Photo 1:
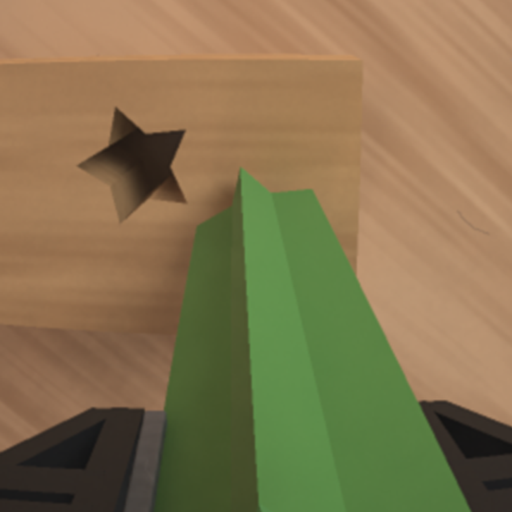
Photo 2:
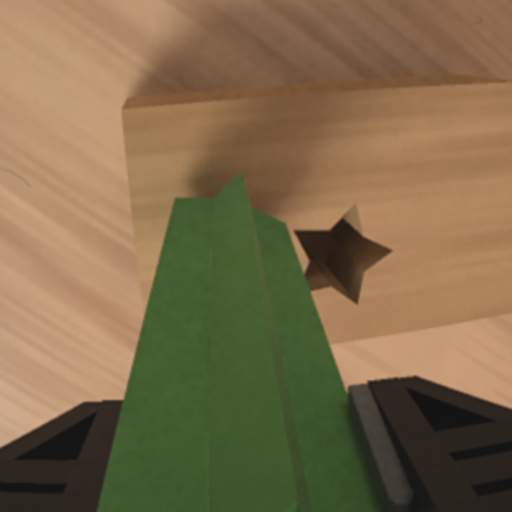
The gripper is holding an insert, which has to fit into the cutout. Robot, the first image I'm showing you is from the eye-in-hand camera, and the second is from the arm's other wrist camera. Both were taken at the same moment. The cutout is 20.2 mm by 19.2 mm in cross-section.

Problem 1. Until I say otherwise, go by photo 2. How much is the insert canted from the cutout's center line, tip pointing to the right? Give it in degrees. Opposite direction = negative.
+6
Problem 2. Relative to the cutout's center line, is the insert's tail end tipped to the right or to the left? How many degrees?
left, 6°
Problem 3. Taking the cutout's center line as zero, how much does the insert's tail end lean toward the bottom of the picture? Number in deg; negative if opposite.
+1
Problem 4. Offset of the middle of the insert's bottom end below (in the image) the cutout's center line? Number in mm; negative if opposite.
-7.5
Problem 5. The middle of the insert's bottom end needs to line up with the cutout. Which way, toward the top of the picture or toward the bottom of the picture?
down
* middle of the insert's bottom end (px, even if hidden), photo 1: [260, 223]
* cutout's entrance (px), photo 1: [136, 166]
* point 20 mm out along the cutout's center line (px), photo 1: [102, 194]
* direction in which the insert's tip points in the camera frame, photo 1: [-0.05, -0.21, 0.98]
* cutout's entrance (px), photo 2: [339, 257]
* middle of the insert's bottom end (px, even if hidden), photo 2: [226, 226]
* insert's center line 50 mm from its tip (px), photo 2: [232, 364]
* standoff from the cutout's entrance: 2.0 mm
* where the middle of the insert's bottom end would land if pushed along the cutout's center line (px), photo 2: [225, 223]
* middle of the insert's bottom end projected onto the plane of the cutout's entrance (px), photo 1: [260, 220]
